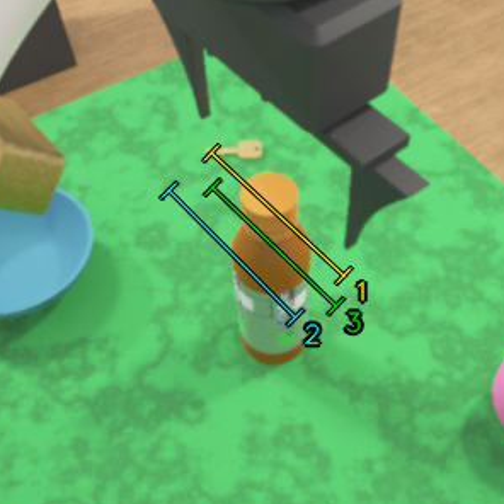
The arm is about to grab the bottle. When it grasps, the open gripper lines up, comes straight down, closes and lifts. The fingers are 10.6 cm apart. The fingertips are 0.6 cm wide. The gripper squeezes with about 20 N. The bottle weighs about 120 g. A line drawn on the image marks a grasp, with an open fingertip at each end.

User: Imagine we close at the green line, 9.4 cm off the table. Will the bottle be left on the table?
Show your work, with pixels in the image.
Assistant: Open fingertips: (212, 187) and (336, 306)
Way in: clear.
The fingers overlap it by 3.6 cm from their tips.
Width at the pads: 4.0 cm
Once gripped, the pads press on it about 25° from head-on.
Weight: about 120 g
Center of mass: (272, 285), 0.0 cm horizontally from the middle of where it's gripped
The pads can hold that.
Answer: No.
